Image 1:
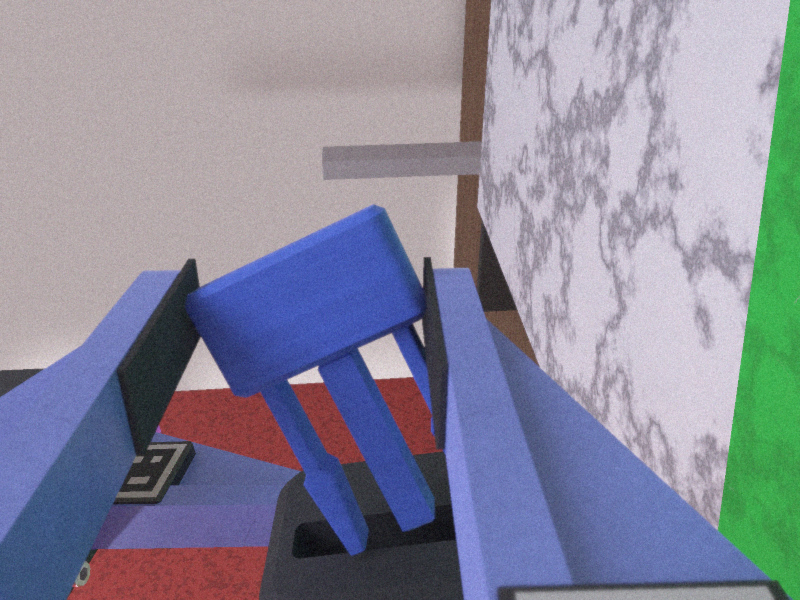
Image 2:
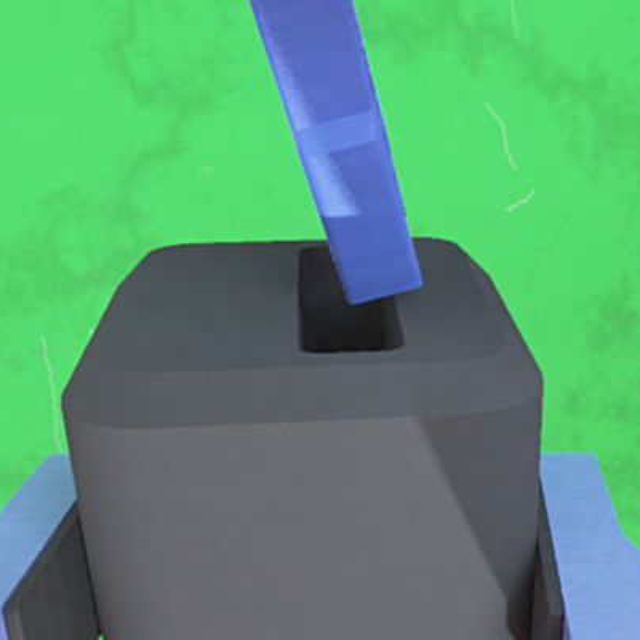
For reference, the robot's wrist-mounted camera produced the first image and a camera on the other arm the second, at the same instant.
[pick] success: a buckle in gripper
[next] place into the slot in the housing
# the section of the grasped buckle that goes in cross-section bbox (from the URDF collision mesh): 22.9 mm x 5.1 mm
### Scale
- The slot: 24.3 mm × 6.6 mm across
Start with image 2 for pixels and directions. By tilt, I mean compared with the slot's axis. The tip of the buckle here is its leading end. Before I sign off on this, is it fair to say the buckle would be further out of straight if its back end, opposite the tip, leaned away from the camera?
No
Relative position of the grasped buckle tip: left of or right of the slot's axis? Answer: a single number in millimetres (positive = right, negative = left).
2.0
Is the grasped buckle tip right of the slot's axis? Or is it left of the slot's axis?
Right
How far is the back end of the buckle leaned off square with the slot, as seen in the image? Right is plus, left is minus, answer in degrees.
-13°
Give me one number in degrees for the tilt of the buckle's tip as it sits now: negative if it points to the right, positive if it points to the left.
-13°
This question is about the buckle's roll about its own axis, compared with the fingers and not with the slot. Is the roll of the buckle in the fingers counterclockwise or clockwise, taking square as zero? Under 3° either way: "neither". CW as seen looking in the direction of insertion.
Clockwise
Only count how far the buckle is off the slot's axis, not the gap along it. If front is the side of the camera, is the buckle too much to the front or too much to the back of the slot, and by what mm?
Too much to the back, 6.4 mm.
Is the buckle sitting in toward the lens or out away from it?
out
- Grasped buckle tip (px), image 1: x=420, y=517
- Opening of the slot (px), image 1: x=378, y=530
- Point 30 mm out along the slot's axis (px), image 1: x=341, y=349
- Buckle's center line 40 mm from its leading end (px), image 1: x=282, y=250
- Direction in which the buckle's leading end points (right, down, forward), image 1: [0.43, 0.88, 0.20]
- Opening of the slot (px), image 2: x=345, y=291
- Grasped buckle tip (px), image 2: x=370, y=214
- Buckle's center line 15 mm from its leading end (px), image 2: x=312, y=12
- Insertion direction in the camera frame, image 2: [0.00, 0.89, 0.46]
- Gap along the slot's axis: 3.8 mm
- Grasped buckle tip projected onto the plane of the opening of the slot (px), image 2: x=371, y=265
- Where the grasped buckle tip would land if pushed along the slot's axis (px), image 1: x=423, y=537
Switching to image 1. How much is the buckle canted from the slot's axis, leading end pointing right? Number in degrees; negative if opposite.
16
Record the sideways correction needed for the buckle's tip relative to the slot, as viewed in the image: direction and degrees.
Left, 16°
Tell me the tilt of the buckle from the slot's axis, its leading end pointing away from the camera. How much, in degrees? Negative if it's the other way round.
-16
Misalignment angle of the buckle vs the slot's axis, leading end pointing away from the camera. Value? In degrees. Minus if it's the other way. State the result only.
-16
